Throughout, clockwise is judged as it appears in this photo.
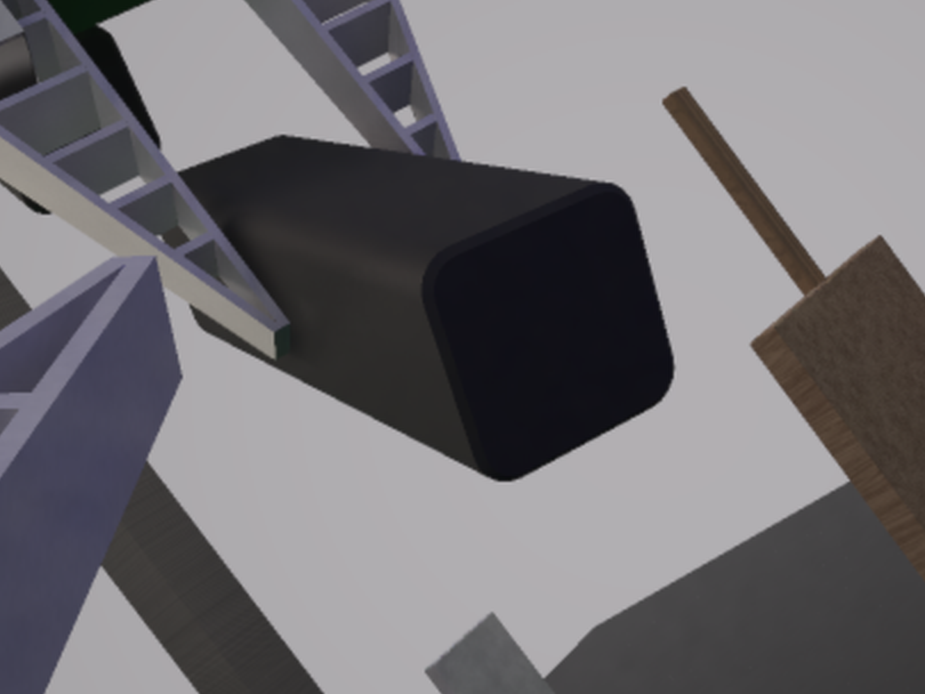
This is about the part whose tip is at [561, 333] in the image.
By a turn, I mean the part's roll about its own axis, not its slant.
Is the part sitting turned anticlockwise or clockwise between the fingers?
clockwise
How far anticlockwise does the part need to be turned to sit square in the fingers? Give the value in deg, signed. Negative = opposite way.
6
